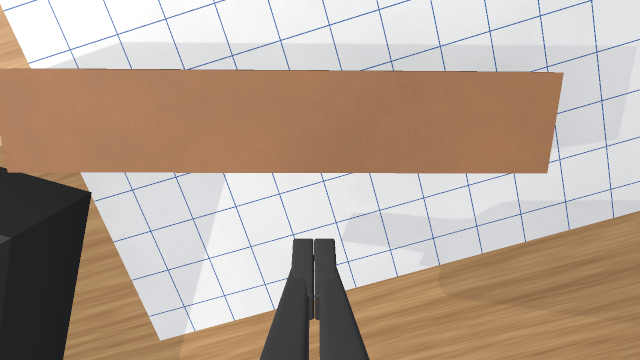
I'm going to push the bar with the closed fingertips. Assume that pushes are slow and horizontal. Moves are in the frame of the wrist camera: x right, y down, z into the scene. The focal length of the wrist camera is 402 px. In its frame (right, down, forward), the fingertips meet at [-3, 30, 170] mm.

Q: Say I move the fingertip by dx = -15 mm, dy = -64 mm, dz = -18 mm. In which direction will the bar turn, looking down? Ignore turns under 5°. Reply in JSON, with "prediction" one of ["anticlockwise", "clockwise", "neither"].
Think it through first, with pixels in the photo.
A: The push goes from [313, 249] to [273, 88].
In the photo, it goes mostly up.
The center of mass is at [282, 118].
The push's line passes through the center of mass.
Pushing up, through the center of mass, slides it with almost no turn.
Answer: {"prediction": "neither"}
